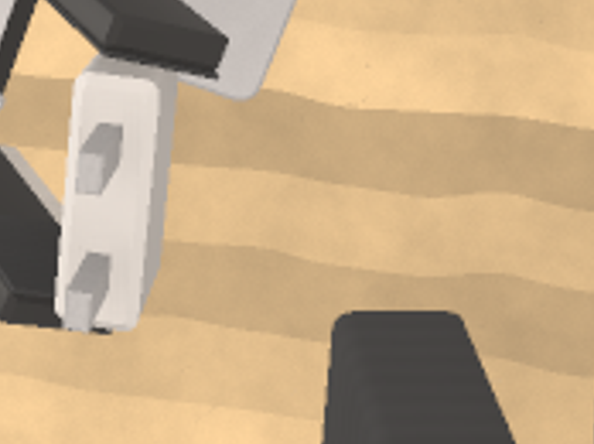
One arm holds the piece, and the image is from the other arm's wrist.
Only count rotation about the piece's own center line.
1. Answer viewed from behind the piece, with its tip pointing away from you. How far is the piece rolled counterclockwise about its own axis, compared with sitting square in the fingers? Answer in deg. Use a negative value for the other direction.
-15

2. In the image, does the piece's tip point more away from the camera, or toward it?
Toward
